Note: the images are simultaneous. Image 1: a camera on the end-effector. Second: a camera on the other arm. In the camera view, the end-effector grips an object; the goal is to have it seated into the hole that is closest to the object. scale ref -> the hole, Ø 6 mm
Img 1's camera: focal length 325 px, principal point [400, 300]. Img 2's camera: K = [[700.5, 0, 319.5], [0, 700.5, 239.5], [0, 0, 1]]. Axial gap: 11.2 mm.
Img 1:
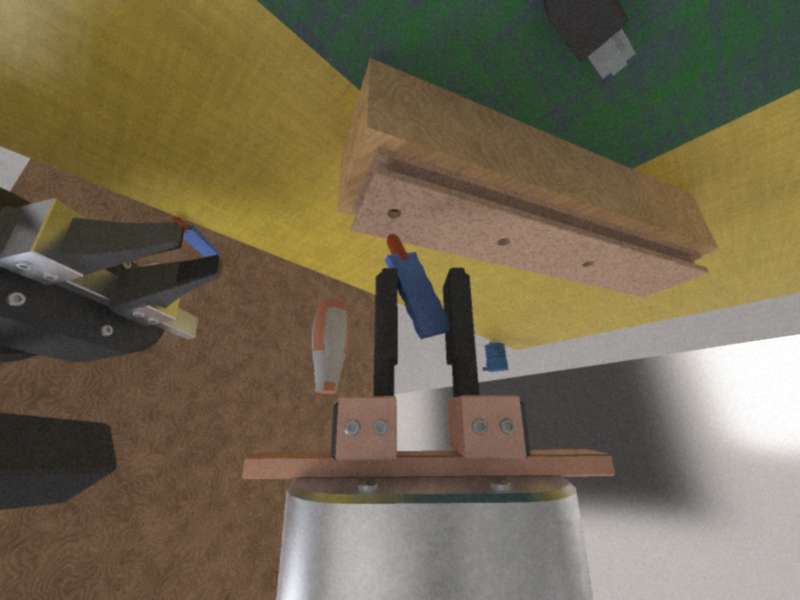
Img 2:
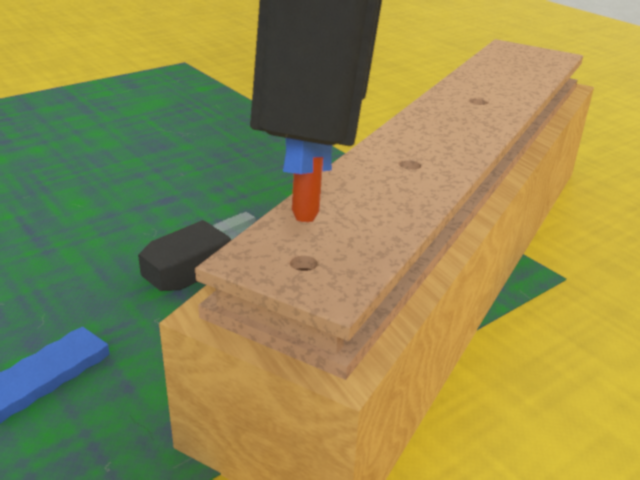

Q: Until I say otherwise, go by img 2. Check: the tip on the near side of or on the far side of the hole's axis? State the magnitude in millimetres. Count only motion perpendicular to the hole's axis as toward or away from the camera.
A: 1 mm to the near side
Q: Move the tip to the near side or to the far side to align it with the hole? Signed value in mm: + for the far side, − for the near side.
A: 1
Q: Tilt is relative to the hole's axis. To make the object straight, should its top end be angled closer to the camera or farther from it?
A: It should be angled closer to the camera.
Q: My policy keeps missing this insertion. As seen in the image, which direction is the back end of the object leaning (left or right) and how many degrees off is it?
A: Right, 2 degrees
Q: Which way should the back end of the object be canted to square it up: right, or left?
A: It should be canted left.
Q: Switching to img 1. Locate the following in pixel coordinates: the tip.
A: [391, 236]
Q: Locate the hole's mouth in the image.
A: [394, 214]
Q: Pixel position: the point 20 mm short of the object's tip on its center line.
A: [409, 276]
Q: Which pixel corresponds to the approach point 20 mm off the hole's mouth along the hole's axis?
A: [394, 254]
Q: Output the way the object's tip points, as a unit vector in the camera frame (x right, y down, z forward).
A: [-0.37, -0.84, 0.39]
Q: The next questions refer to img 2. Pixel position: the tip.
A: [304, 220]
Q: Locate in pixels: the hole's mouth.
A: [304, 262]
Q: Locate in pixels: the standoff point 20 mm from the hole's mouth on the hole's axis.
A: [306, 179]
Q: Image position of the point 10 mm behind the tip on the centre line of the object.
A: [308, 172]
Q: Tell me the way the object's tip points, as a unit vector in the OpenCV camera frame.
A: [-0.07, 0.98, 0.19]
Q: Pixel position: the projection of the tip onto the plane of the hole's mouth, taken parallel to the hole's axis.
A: [303, 265]
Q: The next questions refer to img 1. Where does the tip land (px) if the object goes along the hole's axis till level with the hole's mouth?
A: [391, 214]
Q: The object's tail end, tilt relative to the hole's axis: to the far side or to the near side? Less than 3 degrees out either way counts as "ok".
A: ok
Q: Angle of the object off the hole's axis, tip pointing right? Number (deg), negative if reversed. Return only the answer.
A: -21
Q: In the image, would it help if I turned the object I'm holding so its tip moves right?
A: Yes
